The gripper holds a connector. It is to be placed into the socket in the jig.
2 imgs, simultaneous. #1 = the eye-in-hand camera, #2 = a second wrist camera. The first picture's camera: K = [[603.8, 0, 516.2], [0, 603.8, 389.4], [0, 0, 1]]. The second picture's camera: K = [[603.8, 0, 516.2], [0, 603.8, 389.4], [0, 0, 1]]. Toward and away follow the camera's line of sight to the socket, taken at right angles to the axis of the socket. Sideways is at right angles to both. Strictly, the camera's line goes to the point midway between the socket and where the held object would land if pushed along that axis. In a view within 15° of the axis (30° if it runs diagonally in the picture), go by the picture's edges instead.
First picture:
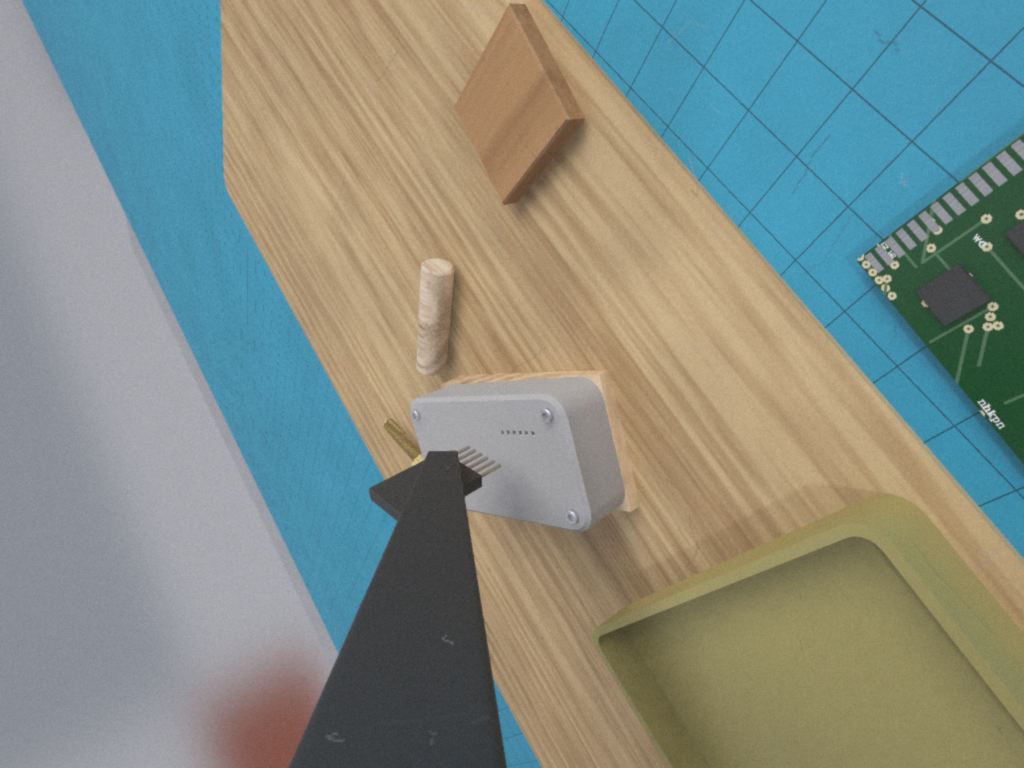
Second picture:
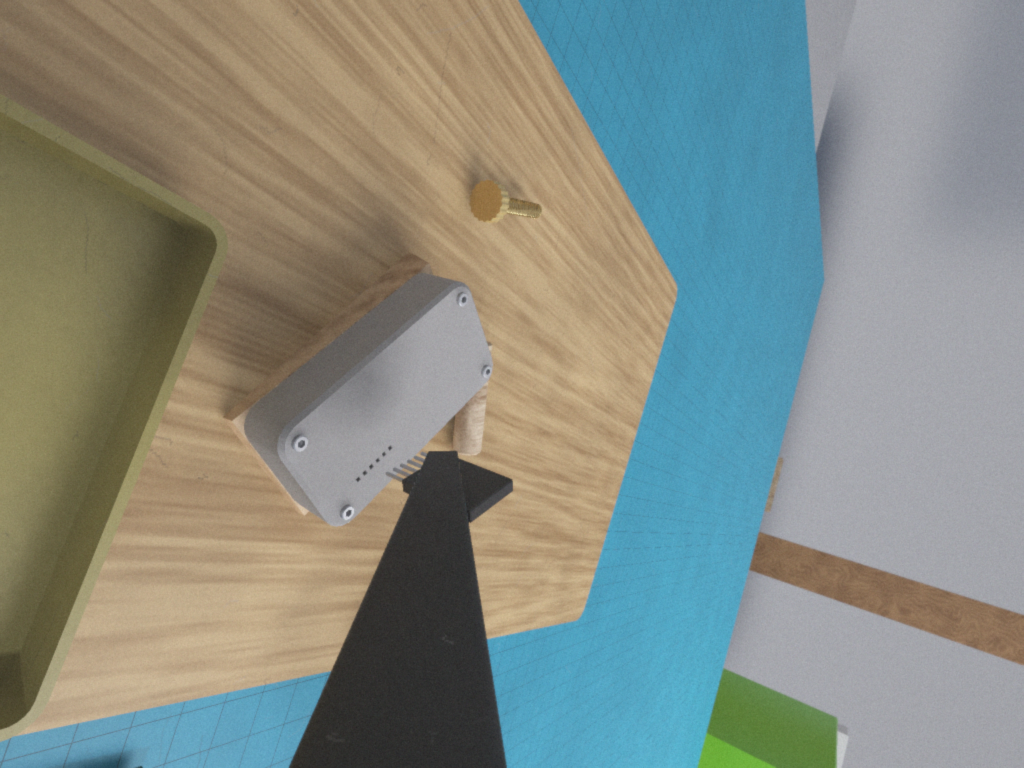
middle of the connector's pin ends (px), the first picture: [484, 455]
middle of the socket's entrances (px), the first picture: [517, 433]
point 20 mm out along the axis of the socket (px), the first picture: [462, 460]
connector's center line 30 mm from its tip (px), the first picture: [391, 506]
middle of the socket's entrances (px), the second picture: [374, 463]
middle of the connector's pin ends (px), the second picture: [404, 462]
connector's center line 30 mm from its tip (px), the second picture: [489, 499]
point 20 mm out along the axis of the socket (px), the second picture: [423, 489]
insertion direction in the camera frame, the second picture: [-0.78, -0.28, 0.56]
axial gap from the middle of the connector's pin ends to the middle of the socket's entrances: 10.7 mm
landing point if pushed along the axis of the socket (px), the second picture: [378, 449]
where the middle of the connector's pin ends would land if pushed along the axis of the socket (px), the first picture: [512, 441]

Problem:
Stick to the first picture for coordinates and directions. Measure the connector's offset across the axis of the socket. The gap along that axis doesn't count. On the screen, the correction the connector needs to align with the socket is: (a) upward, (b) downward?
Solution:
(a) upward

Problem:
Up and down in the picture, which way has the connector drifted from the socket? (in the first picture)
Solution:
Down

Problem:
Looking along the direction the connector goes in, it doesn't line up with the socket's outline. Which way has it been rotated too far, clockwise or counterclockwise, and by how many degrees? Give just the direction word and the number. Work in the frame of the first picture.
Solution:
clockwise 20.9

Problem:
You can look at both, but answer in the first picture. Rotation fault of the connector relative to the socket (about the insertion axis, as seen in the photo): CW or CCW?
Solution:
CW

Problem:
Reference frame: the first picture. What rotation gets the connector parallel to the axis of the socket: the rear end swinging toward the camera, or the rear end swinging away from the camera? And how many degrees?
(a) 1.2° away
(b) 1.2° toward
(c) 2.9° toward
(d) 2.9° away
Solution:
c

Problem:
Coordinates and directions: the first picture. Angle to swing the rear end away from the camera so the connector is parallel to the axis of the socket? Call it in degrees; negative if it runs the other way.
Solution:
-2.9

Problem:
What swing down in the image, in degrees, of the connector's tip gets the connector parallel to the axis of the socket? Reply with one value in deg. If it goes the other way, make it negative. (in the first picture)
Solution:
1.4

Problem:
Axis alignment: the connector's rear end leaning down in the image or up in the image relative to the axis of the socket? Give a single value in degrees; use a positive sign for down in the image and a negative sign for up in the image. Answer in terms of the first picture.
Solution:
1.4

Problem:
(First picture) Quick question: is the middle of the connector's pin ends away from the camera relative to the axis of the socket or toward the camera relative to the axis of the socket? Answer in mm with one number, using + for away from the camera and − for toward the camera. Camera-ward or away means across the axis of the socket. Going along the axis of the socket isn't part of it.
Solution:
3.7

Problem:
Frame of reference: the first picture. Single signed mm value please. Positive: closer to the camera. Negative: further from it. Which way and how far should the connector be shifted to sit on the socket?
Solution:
3.7
